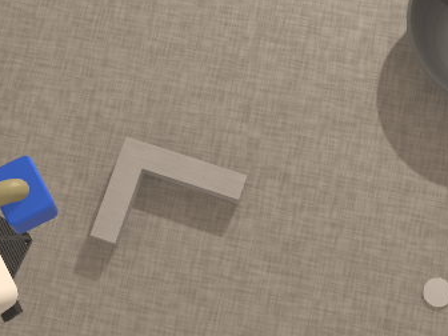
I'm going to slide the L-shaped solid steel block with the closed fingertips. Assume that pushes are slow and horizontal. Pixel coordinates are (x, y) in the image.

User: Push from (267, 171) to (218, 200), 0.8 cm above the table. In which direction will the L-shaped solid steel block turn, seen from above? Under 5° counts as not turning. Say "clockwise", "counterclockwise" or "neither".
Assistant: clockwise
